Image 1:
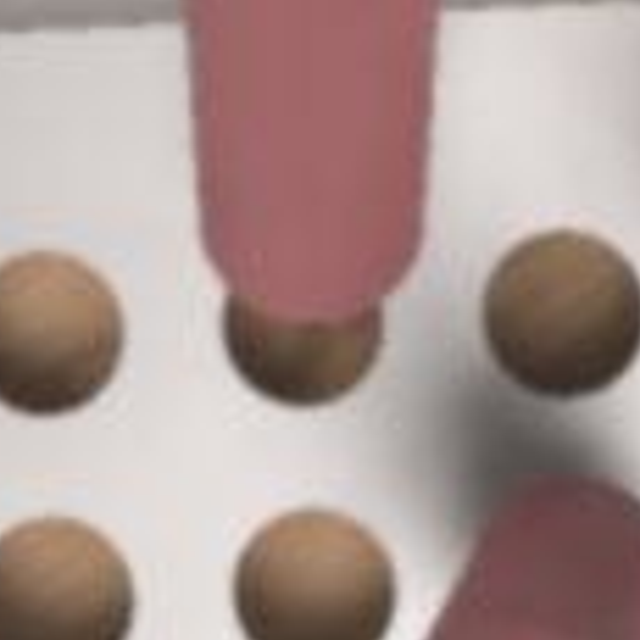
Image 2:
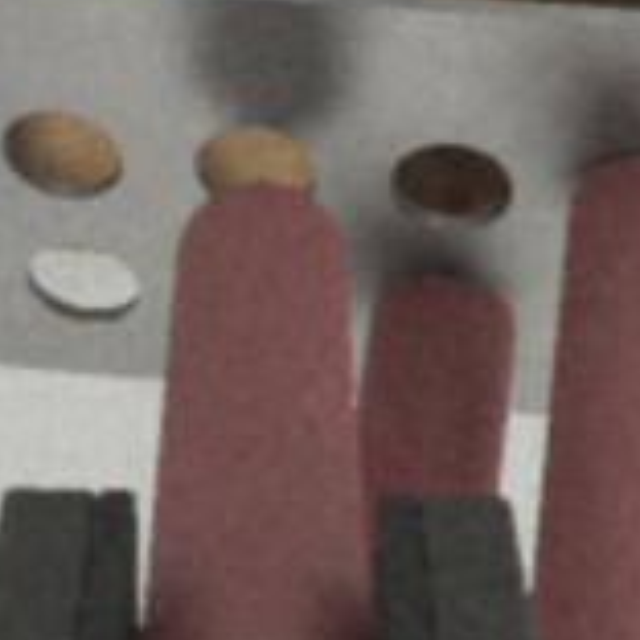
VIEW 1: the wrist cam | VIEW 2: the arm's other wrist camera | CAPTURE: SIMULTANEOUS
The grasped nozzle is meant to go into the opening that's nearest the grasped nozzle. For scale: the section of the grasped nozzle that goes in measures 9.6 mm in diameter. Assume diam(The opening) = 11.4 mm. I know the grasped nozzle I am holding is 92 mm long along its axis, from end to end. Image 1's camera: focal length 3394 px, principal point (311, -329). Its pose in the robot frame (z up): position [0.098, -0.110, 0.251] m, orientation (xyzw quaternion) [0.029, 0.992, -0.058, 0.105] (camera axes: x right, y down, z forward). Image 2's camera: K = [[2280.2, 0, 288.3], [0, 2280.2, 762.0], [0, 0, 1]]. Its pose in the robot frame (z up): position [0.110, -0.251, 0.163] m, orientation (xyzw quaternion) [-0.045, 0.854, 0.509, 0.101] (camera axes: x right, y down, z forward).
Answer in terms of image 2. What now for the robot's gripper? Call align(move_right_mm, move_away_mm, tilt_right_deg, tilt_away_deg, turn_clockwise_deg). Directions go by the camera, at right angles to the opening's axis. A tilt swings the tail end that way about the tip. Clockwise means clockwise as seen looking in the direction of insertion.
align(-0.9, 0.3, -3, 28, 0)
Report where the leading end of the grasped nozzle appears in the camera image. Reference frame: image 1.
(311, 323)
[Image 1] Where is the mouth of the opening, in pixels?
(301, 324)
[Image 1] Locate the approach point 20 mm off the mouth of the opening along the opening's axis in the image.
(260, 348)
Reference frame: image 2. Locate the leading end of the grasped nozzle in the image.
(262, 187)
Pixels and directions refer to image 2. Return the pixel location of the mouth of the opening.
(255, 172)
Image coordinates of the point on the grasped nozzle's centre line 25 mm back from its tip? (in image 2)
(260, 299)
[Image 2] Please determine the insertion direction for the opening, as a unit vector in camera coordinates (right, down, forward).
[0.13, -0.87, 0.47]
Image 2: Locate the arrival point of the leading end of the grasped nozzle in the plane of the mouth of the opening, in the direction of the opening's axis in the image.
(265, 172)
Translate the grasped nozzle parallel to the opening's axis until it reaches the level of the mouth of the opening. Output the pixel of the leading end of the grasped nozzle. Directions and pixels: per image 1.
(315, 321)
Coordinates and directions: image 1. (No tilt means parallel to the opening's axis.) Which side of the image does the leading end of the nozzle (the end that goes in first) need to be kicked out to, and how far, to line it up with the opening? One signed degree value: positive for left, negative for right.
-6°
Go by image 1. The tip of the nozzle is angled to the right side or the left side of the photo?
It is angled to the left side.
